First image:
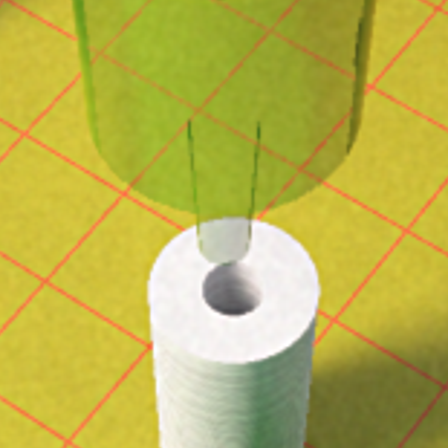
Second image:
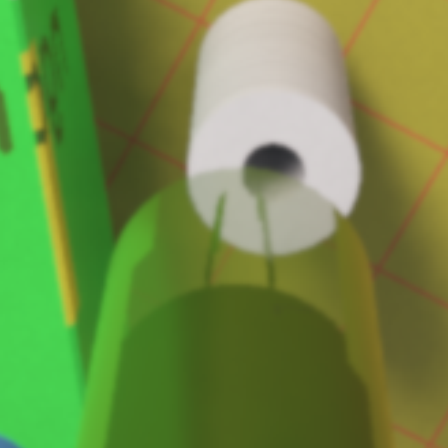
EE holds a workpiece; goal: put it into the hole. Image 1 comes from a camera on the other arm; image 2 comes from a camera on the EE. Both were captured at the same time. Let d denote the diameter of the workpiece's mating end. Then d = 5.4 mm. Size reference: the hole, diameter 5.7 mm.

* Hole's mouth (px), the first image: (233, 289)
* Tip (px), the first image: (224, 243)
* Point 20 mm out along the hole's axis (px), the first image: (235, 138)
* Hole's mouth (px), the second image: (273, 173)
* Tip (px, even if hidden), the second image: (241, 210)
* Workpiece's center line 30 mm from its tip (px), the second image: (237, 371)
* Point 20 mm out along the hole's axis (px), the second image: (275, 262)
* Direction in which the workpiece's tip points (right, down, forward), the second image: [0.01, -0.19, 0.98]
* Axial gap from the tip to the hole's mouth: 10.3 mm
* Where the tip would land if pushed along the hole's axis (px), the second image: (242, 167)
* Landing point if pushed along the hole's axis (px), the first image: (224, 314)
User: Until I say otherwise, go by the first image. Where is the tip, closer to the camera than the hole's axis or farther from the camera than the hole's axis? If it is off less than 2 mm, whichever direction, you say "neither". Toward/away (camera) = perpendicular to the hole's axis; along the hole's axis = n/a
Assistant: Closer
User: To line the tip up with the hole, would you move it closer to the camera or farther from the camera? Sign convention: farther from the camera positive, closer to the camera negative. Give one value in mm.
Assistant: 2.6
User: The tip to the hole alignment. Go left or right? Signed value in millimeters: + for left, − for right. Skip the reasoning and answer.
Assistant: -0.8
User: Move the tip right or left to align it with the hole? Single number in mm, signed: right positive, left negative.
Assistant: 0.8
